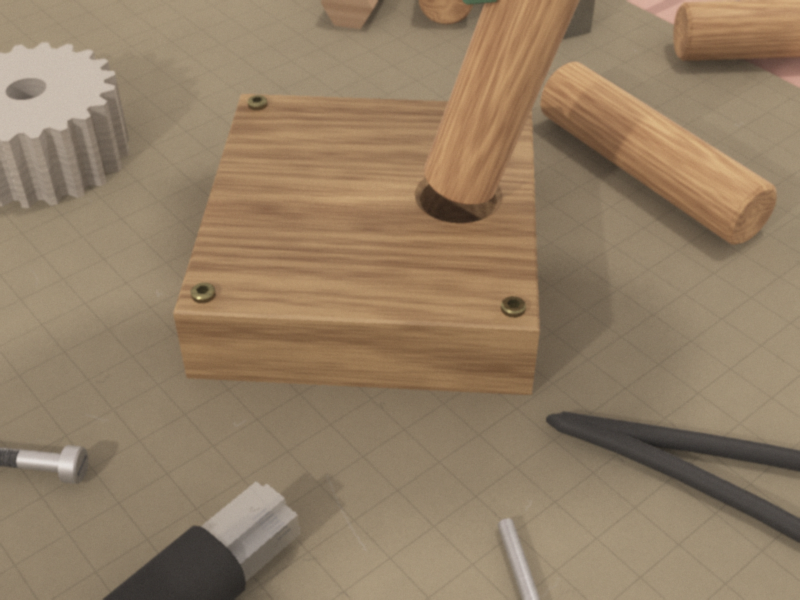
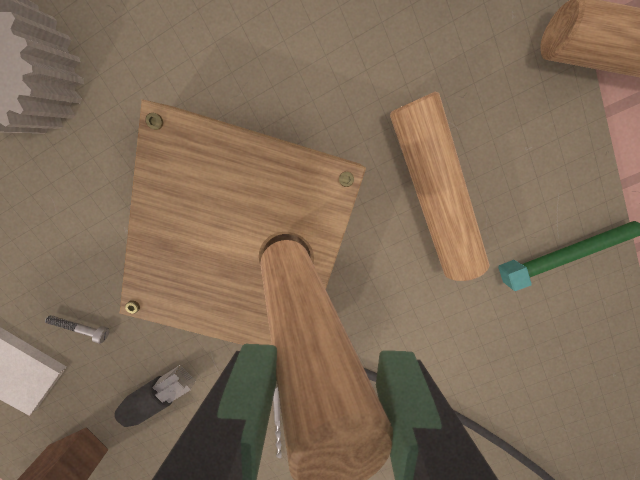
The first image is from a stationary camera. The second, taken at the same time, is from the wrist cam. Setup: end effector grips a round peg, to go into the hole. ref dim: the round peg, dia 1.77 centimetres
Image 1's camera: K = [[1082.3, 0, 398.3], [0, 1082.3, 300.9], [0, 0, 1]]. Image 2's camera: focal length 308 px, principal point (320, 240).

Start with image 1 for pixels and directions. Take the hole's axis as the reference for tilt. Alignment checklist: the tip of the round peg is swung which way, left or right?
left
